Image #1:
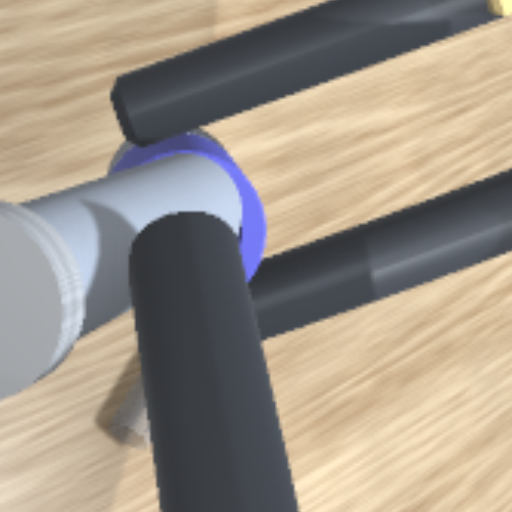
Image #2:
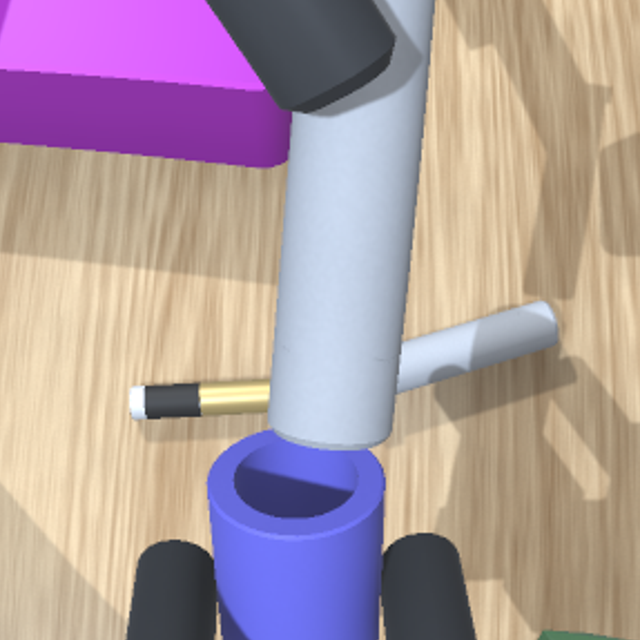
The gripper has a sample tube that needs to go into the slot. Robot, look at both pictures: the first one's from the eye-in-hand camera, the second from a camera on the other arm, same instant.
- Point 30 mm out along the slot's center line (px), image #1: [197, 272]
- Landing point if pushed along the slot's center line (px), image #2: [329, 484]
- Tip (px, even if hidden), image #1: [188, 209]
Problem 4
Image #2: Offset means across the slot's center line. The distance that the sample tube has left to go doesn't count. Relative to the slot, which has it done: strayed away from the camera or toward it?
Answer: toward
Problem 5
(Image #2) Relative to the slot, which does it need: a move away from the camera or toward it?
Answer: away
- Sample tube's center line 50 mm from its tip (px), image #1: [36, 277]
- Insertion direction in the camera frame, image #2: [0.04, 0.83, 0.56]
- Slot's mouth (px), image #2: [295, 477]
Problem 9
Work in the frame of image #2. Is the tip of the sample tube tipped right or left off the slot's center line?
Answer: Left
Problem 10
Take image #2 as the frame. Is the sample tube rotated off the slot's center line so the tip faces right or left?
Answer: Left
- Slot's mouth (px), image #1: [184, 232]
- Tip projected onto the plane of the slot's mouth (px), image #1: [185, 200]
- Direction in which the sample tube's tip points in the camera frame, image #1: [0.43, -0.02, 0.90]
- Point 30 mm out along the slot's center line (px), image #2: [289, 263]
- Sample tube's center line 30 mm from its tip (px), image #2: [352, 179]
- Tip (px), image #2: [328, 432]
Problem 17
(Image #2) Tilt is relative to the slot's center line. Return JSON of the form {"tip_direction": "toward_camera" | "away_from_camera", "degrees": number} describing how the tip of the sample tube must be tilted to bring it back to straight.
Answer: {"tip_direction": "away_from_camera", "degrees": 19.4}
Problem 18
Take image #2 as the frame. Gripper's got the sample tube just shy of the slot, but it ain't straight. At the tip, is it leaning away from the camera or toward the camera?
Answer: Toward
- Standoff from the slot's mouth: 8.1 mm
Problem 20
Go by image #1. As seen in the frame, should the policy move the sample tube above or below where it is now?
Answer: Below
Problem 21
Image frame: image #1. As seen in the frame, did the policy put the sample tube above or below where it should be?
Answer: Above
